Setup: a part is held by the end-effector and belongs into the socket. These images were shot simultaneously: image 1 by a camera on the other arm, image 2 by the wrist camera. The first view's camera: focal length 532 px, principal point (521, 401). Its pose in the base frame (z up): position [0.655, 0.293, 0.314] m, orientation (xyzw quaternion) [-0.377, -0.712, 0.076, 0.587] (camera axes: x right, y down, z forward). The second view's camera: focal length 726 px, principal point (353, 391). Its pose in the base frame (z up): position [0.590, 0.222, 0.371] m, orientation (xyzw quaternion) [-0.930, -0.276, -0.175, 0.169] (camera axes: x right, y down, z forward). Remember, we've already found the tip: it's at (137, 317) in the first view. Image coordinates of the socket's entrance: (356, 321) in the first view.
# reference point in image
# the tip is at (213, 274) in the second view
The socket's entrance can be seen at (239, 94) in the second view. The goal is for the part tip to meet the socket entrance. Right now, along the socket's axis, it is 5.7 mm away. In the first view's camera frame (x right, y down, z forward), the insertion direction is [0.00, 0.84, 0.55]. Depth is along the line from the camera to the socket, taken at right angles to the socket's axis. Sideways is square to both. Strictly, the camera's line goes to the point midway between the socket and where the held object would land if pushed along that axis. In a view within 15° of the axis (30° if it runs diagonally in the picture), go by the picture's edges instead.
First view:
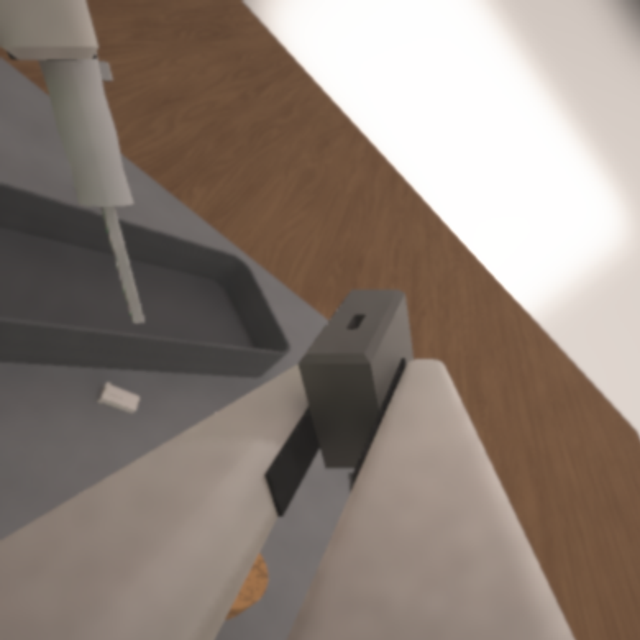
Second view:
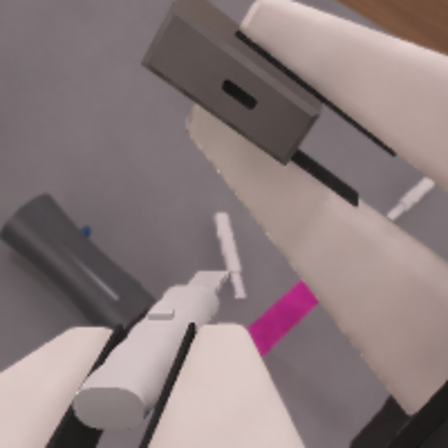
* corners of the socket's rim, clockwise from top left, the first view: (354, 313), (366, 313), (357, 329), (344, 329)
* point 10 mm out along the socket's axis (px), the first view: (344, 258)
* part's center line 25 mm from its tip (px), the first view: (79, 102)
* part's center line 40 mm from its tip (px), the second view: (136, 373)
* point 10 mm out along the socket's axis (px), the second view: (230, 108)
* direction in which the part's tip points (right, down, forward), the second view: [0.05, -0.43, 0.90]
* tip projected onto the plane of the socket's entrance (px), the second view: (218, 260)
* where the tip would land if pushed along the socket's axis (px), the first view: (153, 355)
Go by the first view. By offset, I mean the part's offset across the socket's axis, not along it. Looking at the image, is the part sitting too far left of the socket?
Yes
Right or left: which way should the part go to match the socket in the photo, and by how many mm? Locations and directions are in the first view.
Right, 28 mm
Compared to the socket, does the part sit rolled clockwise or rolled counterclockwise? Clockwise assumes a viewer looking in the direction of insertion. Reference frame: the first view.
counterclockwise
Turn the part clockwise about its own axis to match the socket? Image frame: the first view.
yes
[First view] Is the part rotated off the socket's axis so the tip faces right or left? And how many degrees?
left, 6.4°
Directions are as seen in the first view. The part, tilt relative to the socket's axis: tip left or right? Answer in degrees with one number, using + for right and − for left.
-6.4
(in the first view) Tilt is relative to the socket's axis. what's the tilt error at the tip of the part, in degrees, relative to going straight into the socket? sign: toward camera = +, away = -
+4.0°
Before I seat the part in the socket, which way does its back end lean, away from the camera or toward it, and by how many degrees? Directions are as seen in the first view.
Away from the camera, by 4.0 degrees.
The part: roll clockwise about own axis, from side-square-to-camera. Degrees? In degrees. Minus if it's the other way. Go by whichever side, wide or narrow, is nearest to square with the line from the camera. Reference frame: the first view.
-1.7
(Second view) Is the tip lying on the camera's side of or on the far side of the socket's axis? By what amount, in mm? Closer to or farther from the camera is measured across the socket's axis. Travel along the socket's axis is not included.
far side, 26 mm
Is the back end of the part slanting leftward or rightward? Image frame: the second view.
It slants leftward.
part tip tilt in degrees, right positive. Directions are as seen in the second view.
6.1
